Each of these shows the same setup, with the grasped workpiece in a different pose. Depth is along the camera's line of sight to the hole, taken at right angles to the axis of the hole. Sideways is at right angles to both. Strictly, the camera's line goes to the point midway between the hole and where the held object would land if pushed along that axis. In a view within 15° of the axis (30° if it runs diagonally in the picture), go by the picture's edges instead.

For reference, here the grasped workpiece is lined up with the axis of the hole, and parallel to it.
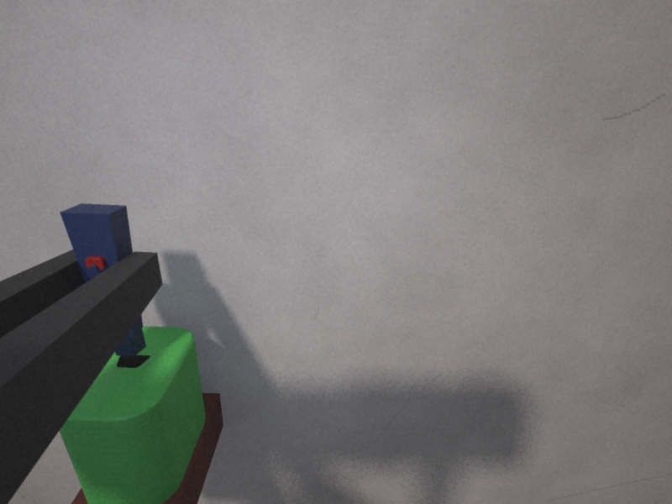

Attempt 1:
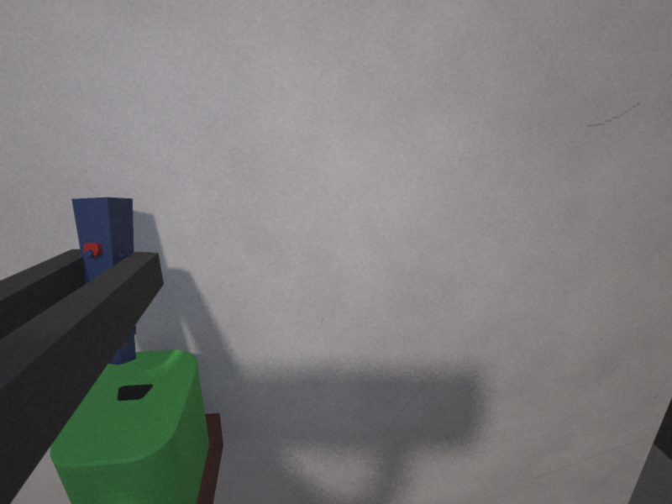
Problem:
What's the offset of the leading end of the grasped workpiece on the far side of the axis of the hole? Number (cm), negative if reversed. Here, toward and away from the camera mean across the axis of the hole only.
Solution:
0.3
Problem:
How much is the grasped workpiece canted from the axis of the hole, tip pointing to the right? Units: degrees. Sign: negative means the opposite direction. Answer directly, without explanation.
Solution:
-7
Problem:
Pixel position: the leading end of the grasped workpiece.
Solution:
[118, 360]
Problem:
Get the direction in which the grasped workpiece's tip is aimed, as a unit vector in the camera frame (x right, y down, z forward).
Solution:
[0.03, 0.99, 0.10]

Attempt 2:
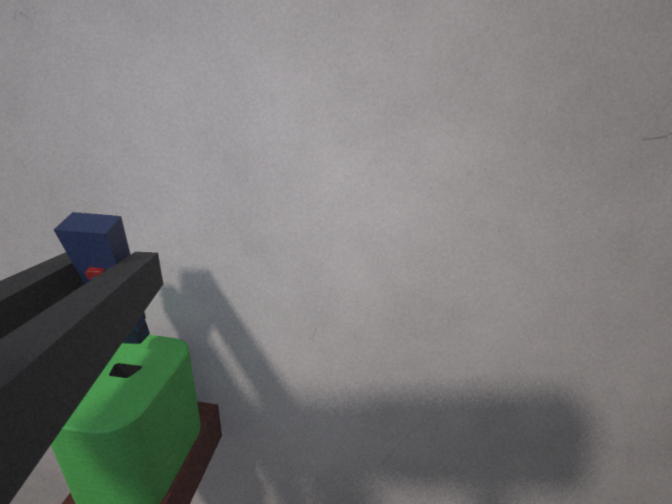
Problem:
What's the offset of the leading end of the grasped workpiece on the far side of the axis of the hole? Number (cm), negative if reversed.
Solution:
0.4
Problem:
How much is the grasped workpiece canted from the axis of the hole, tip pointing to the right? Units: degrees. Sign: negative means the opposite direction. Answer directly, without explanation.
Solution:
5
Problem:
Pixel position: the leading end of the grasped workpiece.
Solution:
[134, 338]
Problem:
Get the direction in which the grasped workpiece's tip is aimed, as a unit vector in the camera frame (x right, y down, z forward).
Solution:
[-0.12, 0.78, 0.61]
